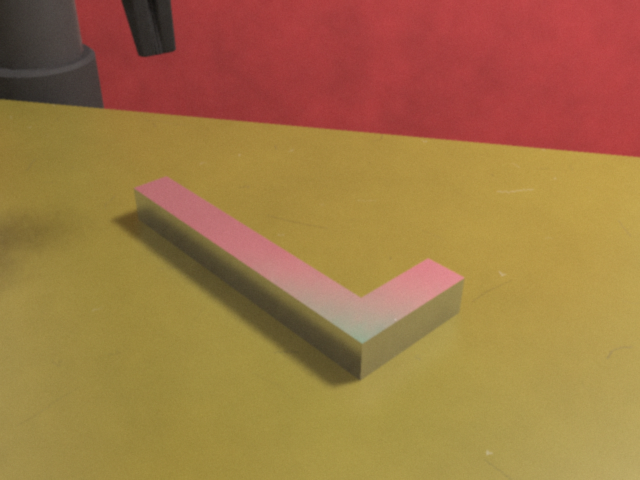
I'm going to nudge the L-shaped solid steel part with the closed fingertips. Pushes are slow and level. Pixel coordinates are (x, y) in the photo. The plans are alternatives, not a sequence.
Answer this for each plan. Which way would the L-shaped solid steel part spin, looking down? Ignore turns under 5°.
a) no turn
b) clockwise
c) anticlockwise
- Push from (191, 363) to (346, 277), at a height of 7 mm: c
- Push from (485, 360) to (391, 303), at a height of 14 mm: a
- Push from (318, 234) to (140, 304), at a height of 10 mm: c
